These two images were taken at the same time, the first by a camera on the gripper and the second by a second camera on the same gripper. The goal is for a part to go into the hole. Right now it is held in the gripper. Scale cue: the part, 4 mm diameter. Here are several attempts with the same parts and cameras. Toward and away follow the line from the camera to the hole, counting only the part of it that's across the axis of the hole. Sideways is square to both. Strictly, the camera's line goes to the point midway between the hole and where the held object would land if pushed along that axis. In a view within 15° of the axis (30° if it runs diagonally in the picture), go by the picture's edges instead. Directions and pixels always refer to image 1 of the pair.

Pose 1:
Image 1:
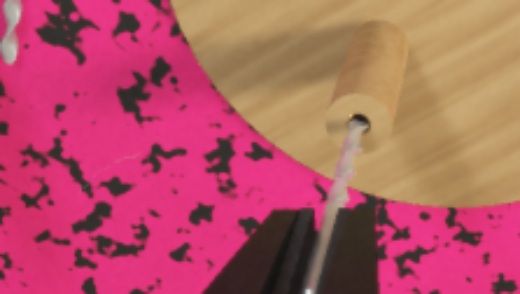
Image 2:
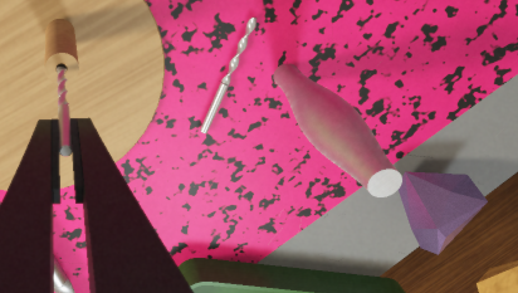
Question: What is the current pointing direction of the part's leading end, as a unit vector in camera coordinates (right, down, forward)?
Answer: [0.00, -0.51, 0.86]

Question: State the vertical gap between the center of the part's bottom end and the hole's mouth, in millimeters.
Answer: 0.2 mm

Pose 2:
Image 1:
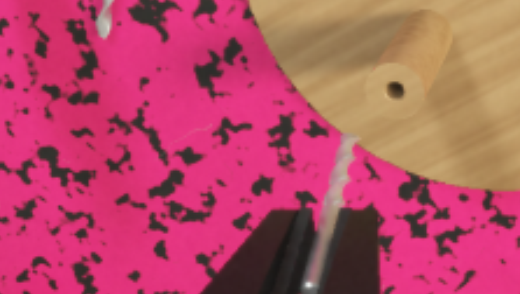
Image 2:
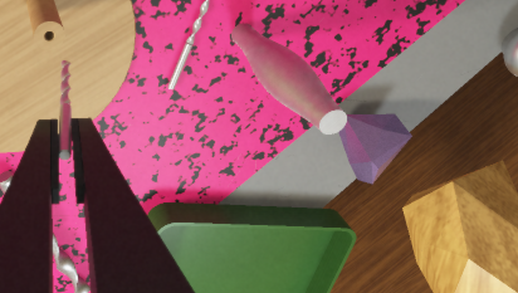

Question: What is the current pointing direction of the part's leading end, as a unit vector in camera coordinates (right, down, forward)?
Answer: [-0.04, -0.46, 0.89]

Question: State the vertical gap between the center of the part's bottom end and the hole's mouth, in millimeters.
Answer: 26.9 mm

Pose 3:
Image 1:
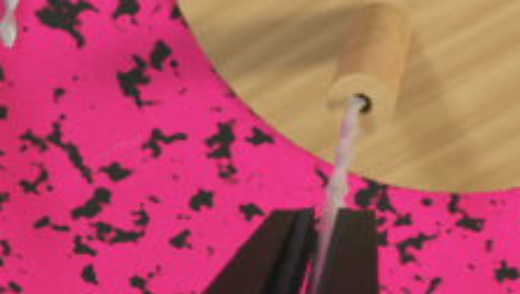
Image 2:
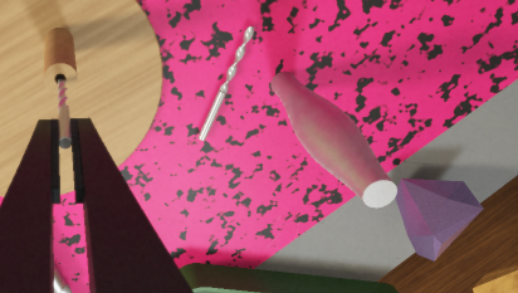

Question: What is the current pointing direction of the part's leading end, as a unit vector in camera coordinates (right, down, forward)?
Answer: [0.00, -0.62, 0.78]

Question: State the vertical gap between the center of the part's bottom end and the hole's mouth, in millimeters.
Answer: 0.3 mm

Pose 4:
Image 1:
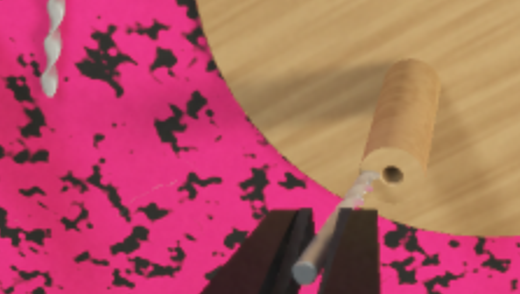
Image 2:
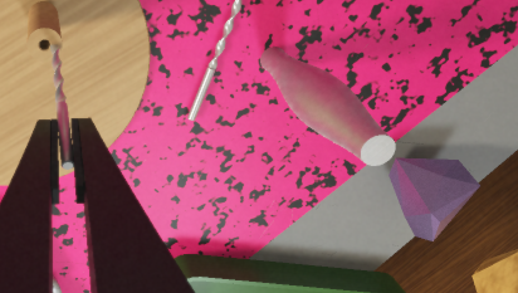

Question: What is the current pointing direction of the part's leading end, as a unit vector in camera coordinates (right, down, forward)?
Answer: [0.04, -0.28, 0.96]

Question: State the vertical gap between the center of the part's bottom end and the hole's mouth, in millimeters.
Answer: 0.5 mm
